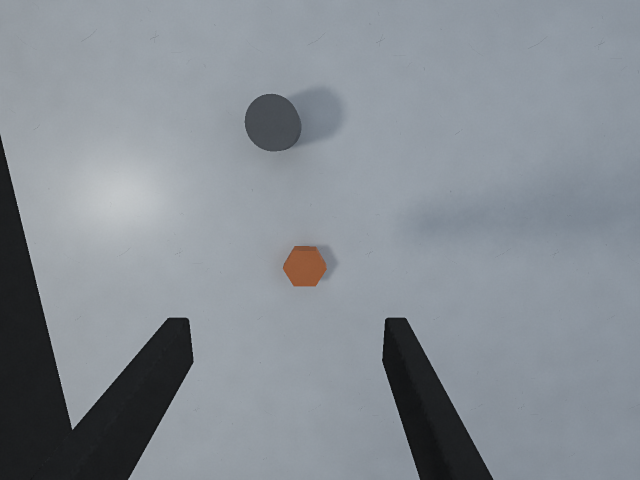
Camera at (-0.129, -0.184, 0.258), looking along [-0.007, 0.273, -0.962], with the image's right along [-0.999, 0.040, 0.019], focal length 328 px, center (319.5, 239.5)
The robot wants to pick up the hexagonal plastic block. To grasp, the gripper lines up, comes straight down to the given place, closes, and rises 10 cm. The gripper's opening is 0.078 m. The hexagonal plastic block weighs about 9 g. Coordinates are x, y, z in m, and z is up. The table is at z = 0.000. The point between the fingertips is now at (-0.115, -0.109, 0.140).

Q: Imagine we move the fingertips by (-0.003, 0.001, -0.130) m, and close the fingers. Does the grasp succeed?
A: No

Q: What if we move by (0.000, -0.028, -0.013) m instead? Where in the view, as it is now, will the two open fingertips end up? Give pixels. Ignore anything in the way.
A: (193, 265) and (377, 265)

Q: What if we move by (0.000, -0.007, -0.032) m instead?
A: (212, 291) and (370, 292)

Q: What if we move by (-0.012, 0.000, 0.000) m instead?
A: (221, 339) and (412, 339)

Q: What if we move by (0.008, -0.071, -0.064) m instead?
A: (200, 157) and (346, 158)

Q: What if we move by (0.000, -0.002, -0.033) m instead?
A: (214, 300) and (369, 300)

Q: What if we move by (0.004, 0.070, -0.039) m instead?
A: (225, 410) and (360, 409)

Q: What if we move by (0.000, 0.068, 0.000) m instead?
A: (213, 470) and (381, 469)

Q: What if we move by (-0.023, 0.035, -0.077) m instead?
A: (276, 319) and (394, 319)
